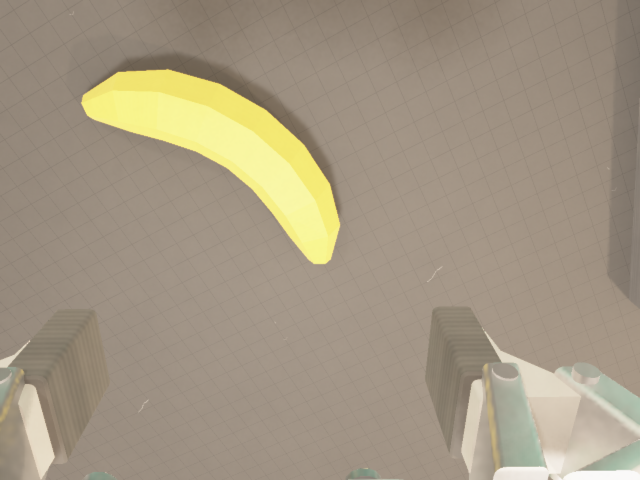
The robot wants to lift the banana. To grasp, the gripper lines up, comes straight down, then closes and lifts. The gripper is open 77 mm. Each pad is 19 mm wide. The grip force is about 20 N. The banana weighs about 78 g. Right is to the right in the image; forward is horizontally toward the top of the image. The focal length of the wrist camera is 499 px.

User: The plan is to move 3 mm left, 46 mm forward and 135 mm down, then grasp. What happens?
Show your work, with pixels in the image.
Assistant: Open fingertips: (193, 83) and (364, 84)
Their height above the table: 14 mm
Way in: a finger hits the banana at (187, 111).
Answer: A finger hits the banana on the way in.

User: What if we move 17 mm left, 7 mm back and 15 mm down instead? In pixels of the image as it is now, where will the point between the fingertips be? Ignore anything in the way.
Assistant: (209, 336)
